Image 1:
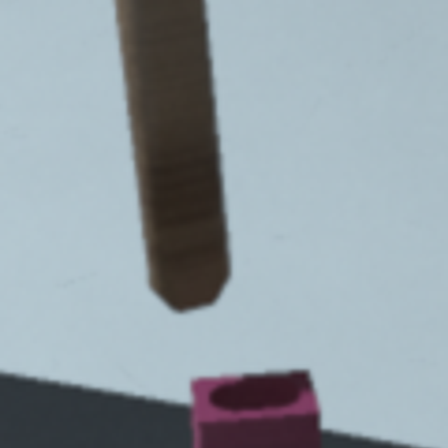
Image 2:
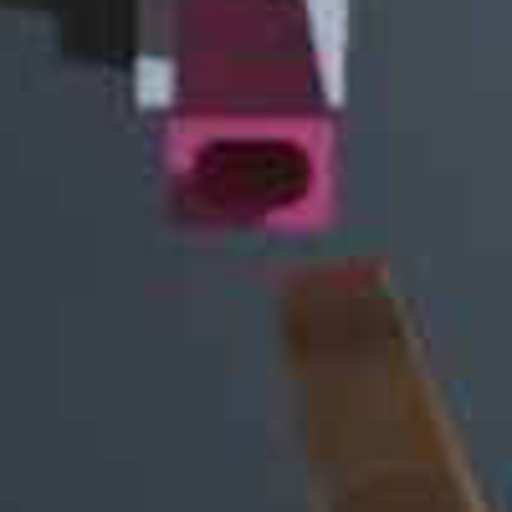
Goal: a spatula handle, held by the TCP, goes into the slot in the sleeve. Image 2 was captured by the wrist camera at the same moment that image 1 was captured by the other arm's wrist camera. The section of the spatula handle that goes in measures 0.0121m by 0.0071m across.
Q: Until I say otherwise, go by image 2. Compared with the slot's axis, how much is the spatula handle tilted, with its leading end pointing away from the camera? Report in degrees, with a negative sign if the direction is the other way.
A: 1

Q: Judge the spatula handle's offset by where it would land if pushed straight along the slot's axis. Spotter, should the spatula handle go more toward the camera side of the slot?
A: Yes

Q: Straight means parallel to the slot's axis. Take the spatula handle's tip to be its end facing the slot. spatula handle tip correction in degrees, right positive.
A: 3

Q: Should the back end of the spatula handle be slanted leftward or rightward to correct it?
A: It should be slanted leftward.

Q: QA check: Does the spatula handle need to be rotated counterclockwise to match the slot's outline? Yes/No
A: No

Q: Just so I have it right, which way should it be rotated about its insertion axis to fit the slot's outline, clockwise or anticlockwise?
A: Clockwise
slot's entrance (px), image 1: (254, 395)
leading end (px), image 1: (193, 302)
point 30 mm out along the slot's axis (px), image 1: (248, 204)
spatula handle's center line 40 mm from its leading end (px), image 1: (165, 44)
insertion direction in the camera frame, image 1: [0.06, 0.77, 0.64]
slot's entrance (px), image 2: (250, 174)
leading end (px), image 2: (327, 281)
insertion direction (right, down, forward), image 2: [-0.05, -0.26, 0.96]
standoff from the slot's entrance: 11.6 mm
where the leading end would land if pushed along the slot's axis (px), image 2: (320, 240)
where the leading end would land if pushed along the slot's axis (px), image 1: (196, 373)
